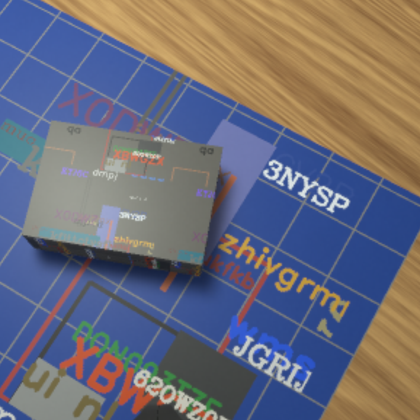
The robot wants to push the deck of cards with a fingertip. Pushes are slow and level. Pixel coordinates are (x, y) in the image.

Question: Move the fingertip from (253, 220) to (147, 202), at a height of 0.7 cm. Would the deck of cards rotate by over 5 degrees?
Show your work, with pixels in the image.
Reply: In the image, it goes mostly left.
The center of mass is at (126, 199).
The push's line passes through the center of mass.
Pushing left, through the center of mass, slides it with almost no turn.
Answer: No
